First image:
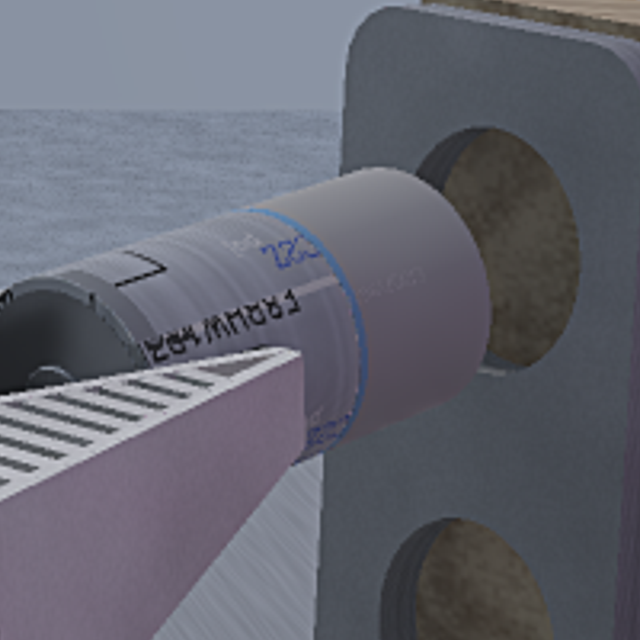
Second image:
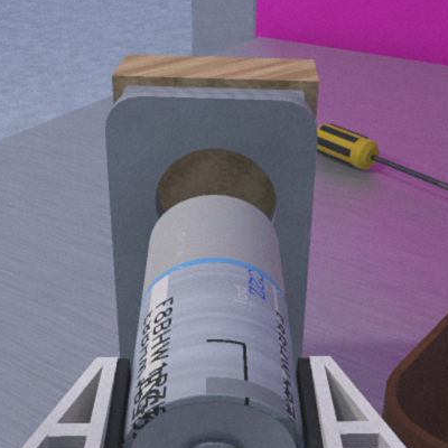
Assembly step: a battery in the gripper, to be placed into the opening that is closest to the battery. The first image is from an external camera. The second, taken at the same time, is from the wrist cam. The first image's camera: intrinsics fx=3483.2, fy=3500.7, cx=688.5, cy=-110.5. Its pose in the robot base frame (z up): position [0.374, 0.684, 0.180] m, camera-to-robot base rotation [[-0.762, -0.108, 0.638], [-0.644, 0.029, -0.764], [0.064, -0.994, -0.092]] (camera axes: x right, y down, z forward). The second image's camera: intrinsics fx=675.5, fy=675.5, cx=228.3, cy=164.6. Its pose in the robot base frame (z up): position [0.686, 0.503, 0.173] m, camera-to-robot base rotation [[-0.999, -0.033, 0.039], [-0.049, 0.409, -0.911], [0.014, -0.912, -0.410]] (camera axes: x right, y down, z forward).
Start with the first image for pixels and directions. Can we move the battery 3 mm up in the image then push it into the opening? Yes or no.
No. Swing the battery's tail end 8 degrees up in the image, pivoting on its tip. Then make that move, and guide it straight in.
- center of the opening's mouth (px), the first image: (488, 250)
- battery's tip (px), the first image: (398, 287)
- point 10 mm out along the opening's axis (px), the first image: (437, 258)
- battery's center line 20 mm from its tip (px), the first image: (296, 325)
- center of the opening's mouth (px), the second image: (215, 204)
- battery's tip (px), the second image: (213, 247)
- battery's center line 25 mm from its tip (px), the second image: (213, 316)
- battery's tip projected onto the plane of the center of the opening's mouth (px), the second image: (218, 214)
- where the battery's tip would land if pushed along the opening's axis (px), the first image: (491, 272)
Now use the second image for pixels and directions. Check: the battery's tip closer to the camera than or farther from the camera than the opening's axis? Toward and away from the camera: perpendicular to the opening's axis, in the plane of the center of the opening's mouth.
farther
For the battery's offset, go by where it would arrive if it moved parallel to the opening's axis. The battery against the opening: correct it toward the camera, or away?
toward the camera
